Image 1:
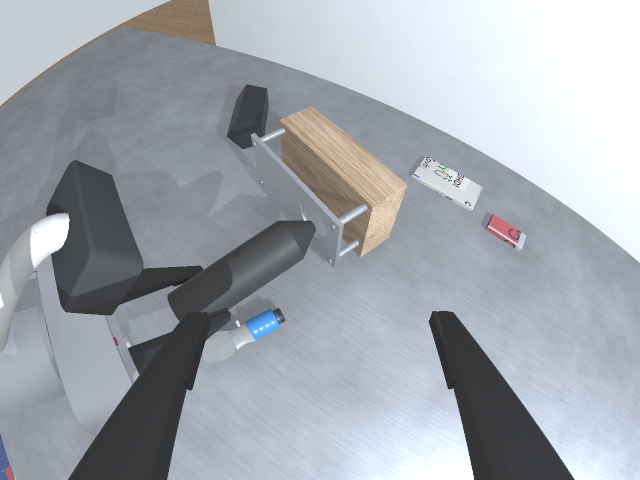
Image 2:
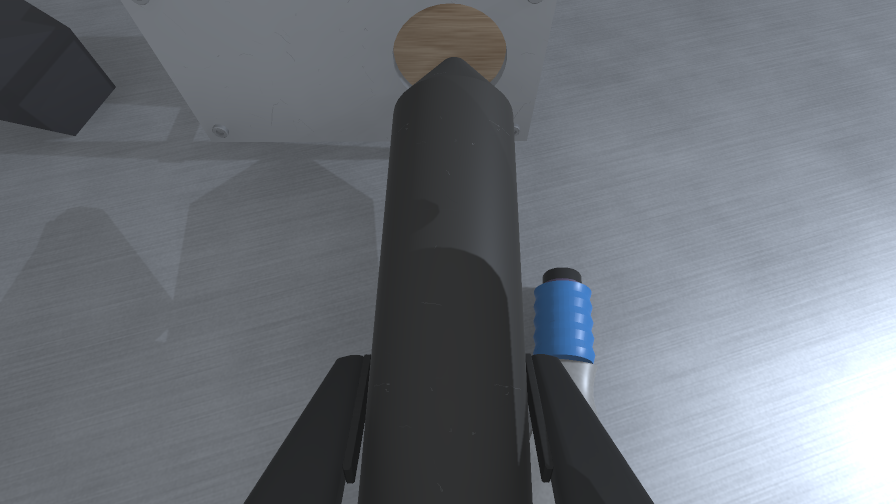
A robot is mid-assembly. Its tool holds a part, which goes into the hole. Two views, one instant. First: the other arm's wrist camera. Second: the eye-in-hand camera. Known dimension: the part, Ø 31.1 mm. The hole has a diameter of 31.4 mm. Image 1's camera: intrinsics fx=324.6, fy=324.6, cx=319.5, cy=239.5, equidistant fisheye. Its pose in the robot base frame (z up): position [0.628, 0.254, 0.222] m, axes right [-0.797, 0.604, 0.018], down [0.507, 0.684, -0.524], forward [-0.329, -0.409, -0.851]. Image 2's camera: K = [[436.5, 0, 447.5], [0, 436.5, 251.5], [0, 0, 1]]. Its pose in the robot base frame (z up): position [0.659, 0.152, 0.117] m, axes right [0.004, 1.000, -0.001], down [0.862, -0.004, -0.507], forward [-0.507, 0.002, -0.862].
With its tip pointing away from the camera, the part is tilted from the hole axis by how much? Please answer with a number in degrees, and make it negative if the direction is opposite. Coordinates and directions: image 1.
-6.5

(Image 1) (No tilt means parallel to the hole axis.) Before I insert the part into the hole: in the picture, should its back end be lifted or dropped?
Lifted

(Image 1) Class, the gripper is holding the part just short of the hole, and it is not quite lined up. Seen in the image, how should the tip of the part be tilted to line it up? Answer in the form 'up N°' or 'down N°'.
down 1.9°

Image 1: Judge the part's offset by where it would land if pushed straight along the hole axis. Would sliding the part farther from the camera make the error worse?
Yes

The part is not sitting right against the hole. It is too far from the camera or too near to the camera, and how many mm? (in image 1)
Too far from the camera, by 0.9 mm.
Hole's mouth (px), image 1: [313, 221]
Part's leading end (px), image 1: [312, 225]
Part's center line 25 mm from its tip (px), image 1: [282, 245]
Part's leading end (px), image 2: [454, 68]
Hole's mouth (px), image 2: [449, 60]
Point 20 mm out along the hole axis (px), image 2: [450, 110]
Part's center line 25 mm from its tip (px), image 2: [452, 141]
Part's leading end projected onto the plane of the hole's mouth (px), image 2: [454, 65]
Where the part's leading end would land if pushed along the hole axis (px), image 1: [314, 224]

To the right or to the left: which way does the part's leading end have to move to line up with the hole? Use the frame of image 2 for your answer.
Left

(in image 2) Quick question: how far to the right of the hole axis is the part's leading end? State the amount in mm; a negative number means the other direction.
1.2
